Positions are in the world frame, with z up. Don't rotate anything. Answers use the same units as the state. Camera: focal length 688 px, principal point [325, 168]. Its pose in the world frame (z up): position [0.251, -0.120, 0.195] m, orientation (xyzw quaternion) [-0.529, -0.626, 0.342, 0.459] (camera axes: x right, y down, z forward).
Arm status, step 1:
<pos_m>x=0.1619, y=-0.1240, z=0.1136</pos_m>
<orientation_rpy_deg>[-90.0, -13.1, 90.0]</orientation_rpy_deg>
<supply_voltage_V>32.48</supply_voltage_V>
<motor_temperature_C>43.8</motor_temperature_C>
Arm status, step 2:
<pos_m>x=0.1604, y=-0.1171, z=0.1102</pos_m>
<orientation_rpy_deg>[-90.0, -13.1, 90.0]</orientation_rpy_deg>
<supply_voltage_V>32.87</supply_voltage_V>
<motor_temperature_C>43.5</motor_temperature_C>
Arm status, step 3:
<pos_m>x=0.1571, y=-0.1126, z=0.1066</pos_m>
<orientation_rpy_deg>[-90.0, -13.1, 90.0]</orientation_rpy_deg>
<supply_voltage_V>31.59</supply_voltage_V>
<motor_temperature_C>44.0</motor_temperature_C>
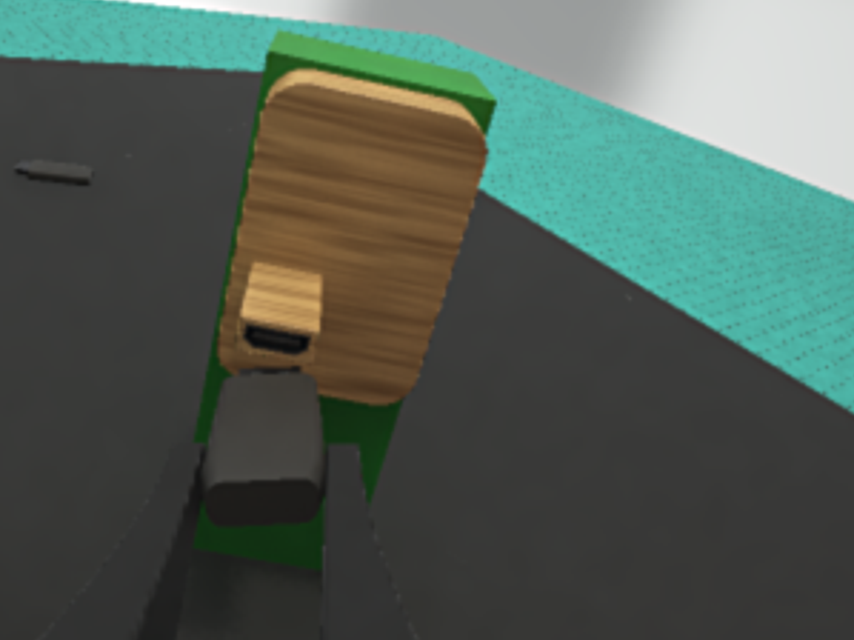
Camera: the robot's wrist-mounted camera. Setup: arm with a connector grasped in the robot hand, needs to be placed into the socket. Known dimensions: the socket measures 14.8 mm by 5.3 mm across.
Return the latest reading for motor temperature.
44.0 C

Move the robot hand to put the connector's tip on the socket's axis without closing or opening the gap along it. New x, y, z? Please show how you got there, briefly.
Now at x=0.1571, y=-0.1126, z=0.1066
Move by x=0.0000, y=-0.0001, z=0.0031
x: 0.1571 + 0.0000 = 0.1571
y: -0.1126 - 0.0001 = -0.1127
z: 0.1066 + 0.0031 = 0.1097
So: x=0.1571, y=-0.1127, z=0.1097

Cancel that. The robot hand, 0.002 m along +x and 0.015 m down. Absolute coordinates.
x=0.1591, y=-0.1126, z=0.0916
